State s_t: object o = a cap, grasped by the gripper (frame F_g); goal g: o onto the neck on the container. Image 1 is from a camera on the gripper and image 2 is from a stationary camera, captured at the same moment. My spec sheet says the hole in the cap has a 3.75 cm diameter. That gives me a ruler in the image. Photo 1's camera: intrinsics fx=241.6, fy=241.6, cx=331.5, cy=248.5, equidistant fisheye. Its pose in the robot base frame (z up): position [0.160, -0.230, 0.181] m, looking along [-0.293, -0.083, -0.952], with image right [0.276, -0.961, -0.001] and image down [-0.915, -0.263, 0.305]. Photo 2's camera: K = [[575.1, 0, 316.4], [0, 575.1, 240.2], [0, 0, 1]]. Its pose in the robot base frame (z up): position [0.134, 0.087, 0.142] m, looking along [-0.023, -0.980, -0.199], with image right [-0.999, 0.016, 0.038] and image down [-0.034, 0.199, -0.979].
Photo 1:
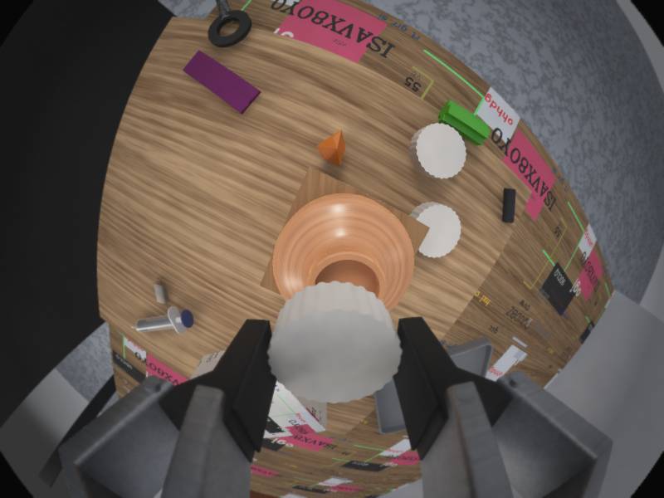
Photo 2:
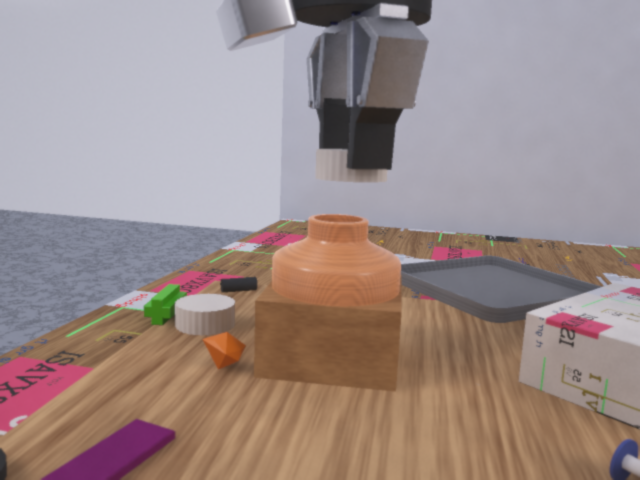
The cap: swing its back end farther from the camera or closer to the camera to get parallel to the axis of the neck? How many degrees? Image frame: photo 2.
closer, 1°

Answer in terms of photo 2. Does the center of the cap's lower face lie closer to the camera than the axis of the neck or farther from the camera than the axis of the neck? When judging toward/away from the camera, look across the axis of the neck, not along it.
closer

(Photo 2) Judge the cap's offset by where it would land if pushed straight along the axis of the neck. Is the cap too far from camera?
No

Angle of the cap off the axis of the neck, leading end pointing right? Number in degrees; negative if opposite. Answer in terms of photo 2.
0

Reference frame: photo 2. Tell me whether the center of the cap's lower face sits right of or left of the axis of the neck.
right

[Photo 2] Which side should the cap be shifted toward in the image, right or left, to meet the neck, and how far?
Left, 6 mm
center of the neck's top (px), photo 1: (346, 290)
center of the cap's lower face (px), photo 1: (333, 332)
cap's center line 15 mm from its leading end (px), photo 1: (335, 361)
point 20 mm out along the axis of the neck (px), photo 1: (349, 316)
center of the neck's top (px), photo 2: (338, 218)
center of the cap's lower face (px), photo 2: (350, 179)
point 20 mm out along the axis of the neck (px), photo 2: (340, 184)
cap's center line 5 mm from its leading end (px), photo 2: (351, 170)
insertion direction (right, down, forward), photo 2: [-0.04, 0.98, 0.20]
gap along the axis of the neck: 24 mm
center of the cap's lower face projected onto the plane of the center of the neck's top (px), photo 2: (348, 220)
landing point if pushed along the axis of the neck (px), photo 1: (333, 299)
